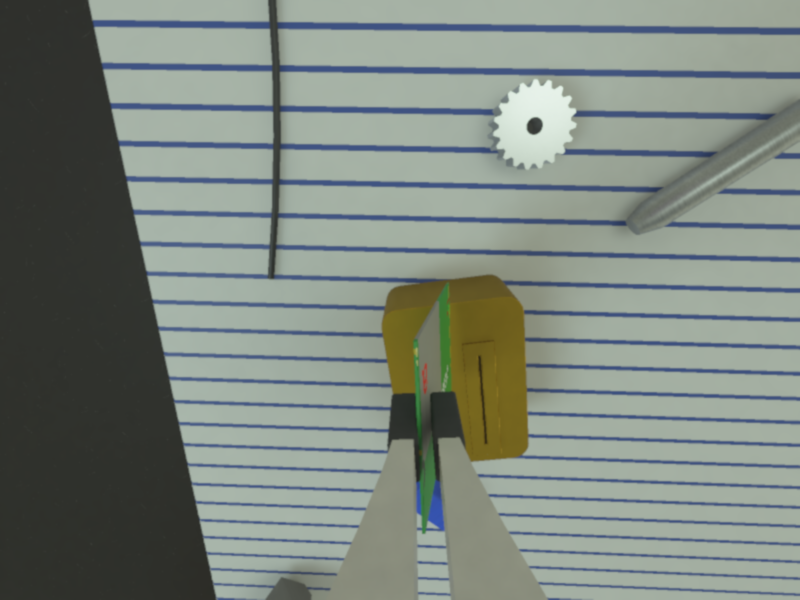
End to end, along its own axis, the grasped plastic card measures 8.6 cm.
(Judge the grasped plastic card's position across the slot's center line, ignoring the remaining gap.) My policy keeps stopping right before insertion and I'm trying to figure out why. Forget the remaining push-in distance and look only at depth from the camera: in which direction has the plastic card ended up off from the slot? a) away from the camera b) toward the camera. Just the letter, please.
b

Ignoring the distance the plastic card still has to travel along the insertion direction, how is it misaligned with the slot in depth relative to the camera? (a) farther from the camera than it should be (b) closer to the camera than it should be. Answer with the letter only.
b

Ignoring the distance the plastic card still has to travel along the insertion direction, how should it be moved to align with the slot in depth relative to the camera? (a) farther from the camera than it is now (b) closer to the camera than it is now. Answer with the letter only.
a

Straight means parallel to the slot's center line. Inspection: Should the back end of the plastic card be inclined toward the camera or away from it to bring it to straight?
The back end should be inclined 10° away from the camera.

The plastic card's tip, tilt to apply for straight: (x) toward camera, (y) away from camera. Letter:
x

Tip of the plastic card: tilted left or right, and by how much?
Right by 8°

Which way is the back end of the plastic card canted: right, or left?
It's canted left.

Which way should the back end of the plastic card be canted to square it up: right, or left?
It should be canted right.

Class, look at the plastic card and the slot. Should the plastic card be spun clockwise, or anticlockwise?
anticlockwise

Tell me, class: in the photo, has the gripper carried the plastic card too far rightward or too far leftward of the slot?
It has carried it too far leftward.
